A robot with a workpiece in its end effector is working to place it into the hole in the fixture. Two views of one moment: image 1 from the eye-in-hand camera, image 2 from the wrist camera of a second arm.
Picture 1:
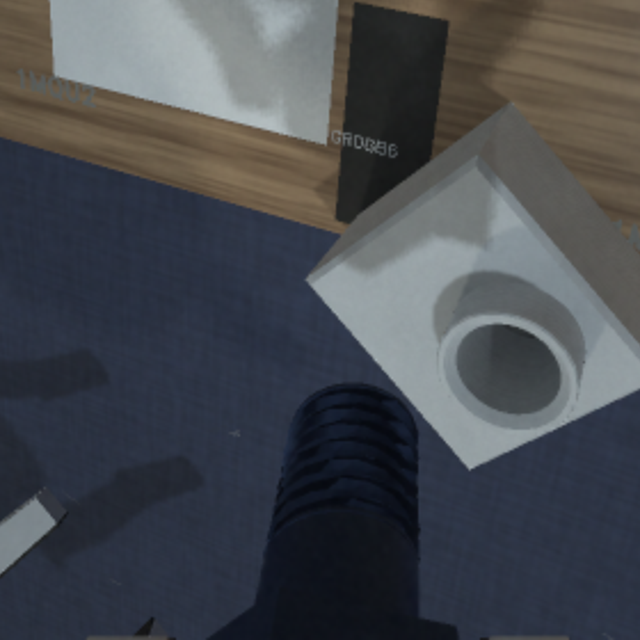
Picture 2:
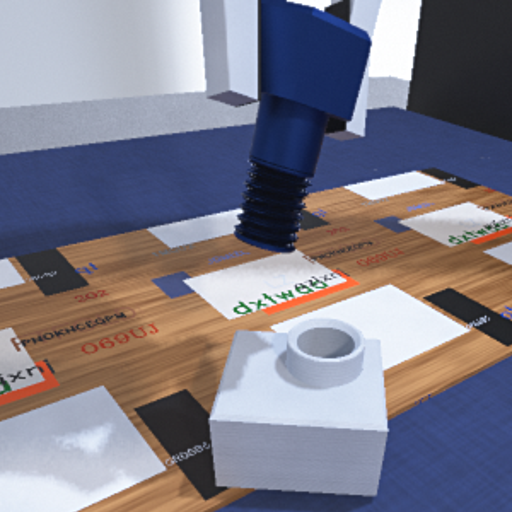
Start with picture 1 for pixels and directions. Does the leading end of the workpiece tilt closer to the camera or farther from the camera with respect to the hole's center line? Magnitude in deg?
6° farther

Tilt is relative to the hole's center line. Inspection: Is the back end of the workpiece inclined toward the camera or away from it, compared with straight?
The back end is inclined 6° toward the camera.

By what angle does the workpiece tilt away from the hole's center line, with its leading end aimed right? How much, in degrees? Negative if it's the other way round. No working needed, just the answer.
-18

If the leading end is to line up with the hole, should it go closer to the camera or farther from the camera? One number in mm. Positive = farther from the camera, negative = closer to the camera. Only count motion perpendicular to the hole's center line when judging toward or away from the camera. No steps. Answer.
7

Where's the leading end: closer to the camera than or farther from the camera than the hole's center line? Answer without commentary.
Closer

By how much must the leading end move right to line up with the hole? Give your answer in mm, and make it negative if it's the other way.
20

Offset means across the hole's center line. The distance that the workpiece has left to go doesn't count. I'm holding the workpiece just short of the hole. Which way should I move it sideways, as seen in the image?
Right.
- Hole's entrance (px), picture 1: (505, 376)
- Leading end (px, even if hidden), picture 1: (354, 431)
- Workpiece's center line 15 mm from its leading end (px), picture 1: (346, 515)
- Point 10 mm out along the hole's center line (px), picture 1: (494, 412)
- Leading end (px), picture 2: (264, 243)
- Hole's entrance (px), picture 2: (326, 338)
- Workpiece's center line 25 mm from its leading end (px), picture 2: (283, 156)
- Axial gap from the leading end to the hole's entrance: 35 mm
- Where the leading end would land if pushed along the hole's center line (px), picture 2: (266, 339)
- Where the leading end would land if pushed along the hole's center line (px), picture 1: (423, 303)

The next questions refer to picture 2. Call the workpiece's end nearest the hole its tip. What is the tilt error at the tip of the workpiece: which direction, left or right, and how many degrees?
Left, 13°

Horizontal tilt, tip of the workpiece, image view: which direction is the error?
Left
